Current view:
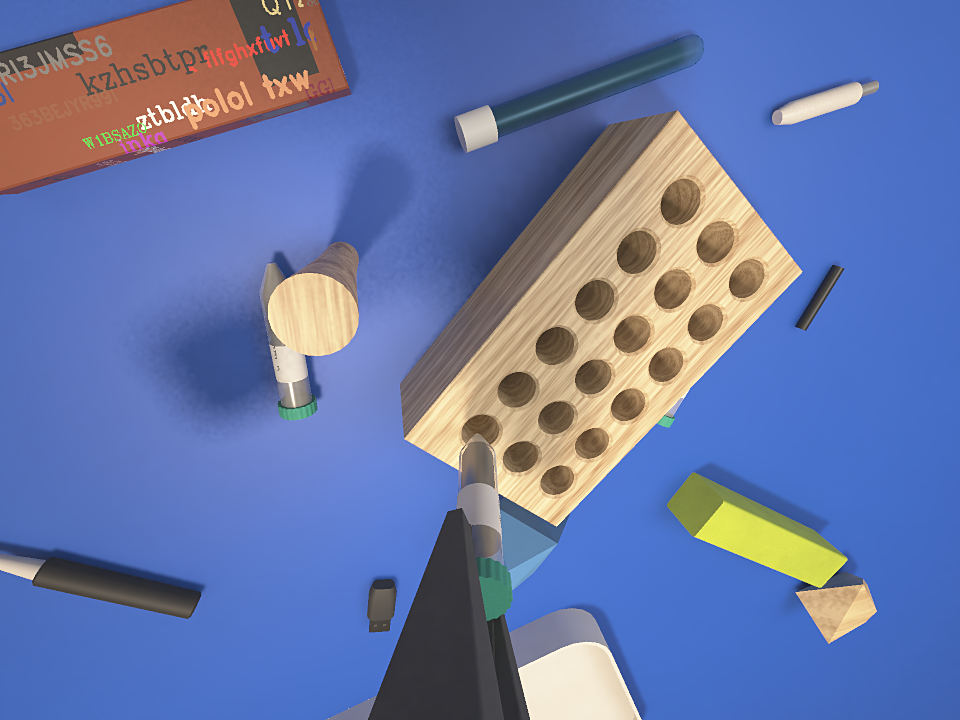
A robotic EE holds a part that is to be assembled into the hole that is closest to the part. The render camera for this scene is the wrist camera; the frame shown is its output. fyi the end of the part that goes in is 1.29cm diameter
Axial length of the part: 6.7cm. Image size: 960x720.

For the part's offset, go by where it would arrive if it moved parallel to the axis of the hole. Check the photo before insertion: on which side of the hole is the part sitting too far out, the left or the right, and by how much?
The left, 2 mm

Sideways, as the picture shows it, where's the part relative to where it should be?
Too far left

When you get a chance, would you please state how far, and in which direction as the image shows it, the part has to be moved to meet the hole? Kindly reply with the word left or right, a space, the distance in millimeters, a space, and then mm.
right 2 mm

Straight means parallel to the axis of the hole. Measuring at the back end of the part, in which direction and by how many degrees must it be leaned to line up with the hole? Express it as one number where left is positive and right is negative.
-11°

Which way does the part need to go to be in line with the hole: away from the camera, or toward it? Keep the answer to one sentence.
It needs to go away from the camera.

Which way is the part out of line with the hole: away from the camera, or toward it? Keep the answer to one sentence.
It is out of line toward the camera.
